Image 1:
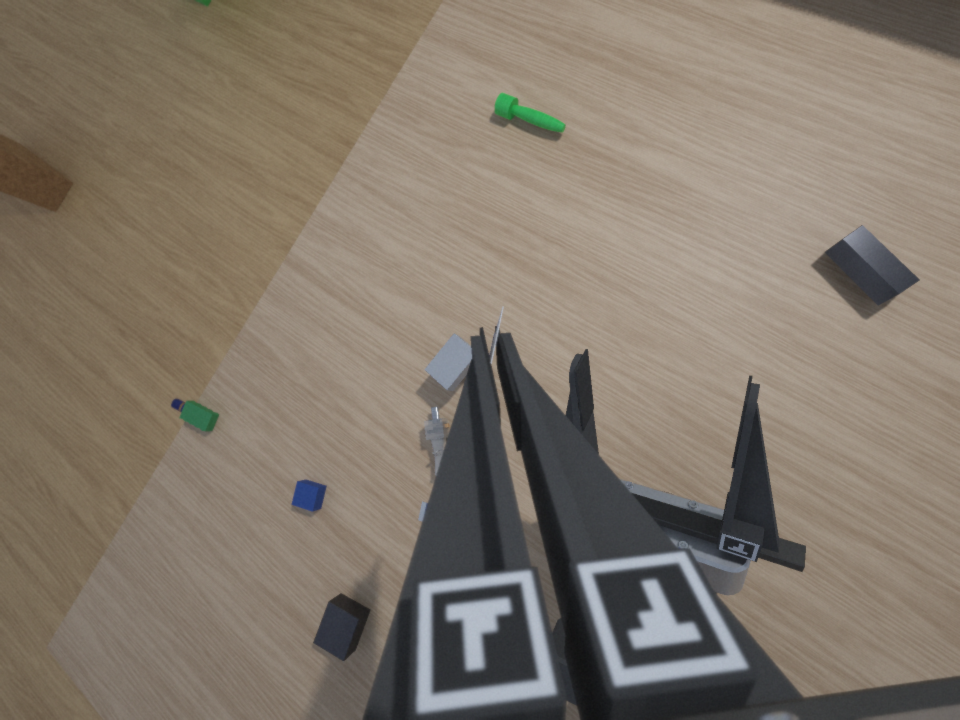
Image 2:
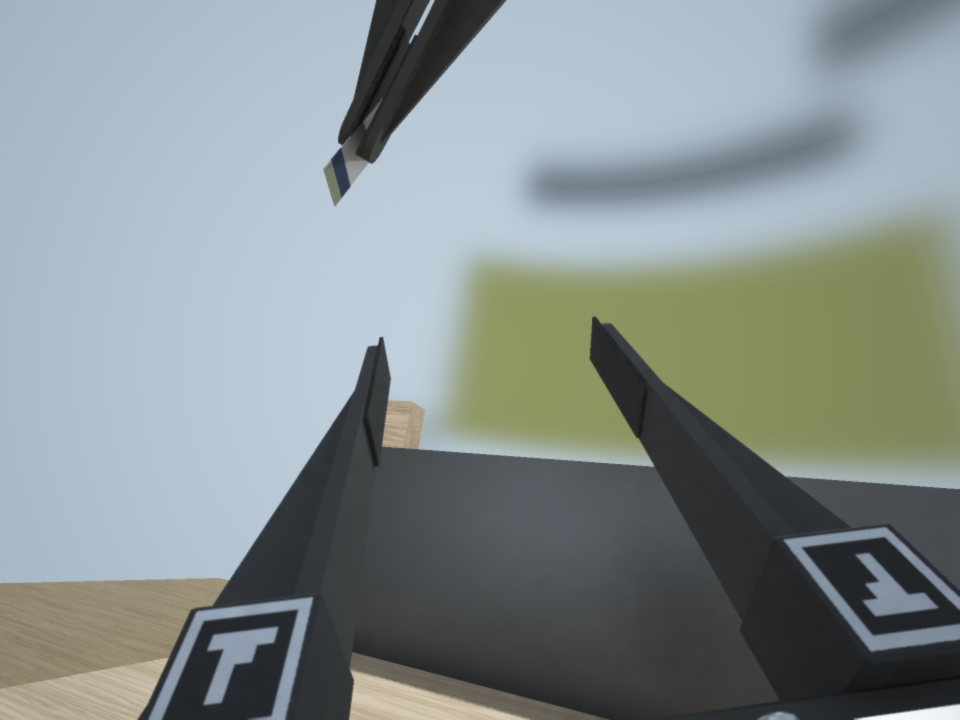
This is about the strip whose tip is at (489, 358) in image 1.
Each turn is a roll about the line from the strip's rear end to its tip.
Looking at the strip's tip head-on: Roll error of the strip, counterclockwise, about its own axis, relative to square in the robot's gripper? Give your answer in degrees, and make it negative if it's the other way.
18
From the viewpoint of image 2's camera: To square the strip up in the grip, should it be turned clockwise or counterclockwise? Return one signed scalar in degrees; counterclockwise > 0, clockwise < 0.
-18
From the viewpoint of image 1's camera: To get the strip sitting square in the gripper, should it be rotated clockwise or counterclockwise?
Counterclockwise
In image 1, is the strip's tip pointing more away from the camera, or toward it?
Away
